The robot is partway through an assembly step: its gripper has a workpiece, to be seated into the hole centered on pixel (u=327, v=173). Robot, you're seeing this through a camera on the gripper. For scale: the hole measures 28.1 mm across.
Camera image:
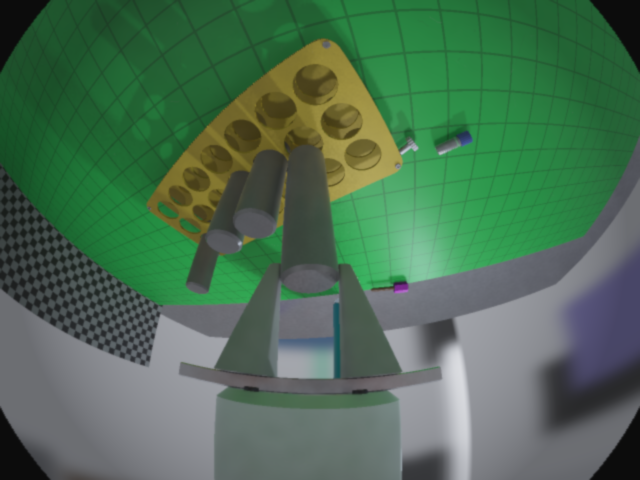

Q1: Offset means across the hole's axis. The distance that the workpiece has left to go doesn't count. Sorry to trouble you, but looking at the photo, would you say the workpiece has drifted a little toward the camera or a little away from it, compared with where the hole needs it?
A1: toward
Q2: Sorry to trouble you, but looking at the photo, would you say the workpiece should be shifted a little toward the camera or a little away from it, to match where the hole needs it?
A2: away
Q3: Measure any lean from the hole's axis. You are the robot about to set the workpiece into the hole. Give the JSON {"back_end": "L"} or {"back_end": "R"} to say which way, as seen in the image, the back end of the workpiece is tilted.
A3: {"back_end": "R"}
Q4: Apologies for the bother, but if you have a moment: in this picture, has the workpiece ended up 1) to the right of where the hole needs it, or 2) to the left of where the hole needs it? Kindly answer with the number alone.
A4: 2
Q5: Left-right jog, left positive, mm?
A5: -15.8 mm
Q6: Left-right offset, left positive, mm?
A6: 15.8 mm
